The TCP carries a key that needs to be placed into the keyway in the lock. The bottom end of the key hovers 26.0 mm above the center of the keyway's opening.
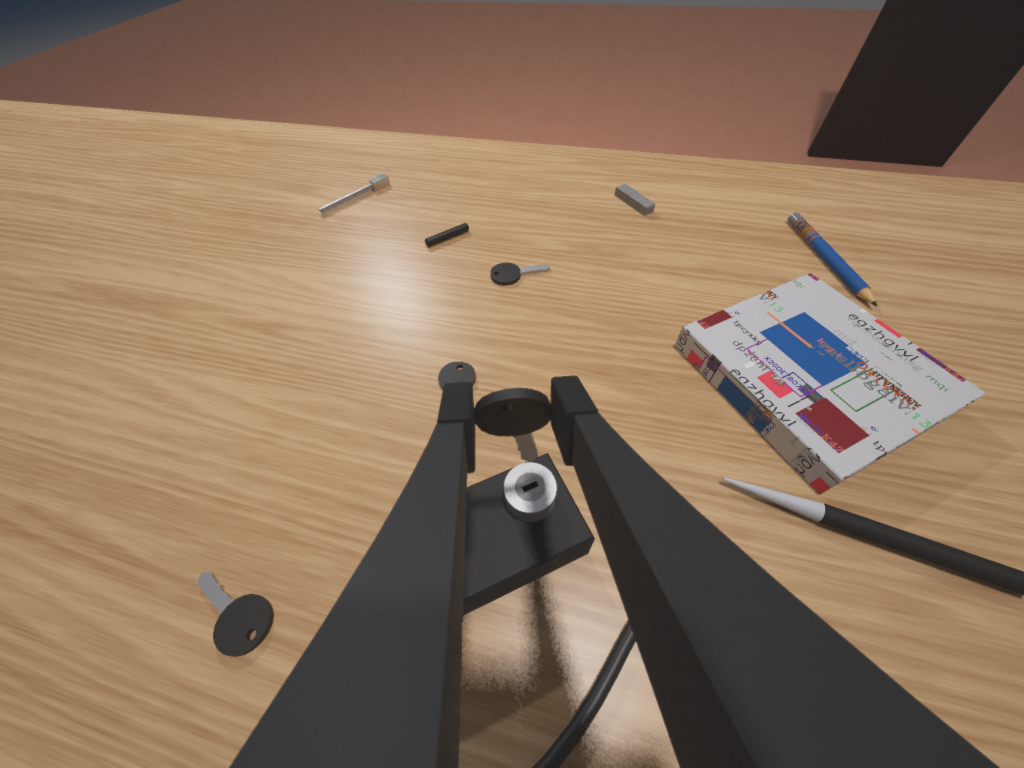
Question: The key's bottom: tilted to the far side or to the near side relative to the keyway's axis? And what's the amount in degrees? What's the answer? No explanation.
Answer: far side, 3°

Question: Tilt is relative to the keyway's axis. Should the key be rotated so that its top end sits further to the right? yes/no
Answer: yes

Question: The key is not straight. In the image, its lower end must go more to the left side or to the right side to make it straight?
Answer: left

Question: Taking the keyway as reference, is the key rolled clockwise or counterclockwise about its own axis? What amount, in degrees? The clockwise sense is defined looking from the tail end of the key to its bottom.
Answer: clockwise, 19°

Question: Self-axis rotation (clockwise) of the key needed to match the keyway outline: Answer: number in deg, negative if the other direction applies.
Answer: -19

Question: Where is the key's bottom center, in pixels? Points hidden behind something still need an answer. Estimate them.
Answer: (530, 458)

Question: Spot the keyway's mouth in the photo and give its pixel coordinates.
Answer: (530, 486)

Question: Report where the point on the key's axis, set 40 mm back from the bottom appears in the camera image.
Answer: (508, 401)

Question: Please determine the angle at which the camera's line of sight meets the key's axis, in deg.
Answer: 24°

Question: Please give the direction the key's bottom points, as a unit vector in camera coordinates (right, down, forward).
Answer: [0.19, 0.54, 0.82]

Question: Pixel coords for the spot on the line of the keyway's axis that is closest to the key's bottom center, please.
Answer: (530, 458)

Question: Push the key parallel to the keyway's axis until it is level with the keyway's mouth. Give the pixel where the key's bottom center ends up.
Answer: (530, 486)

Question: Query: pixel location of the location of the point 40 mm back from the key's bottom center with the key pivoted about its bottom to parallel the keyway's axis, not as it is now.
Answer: (530, 393)
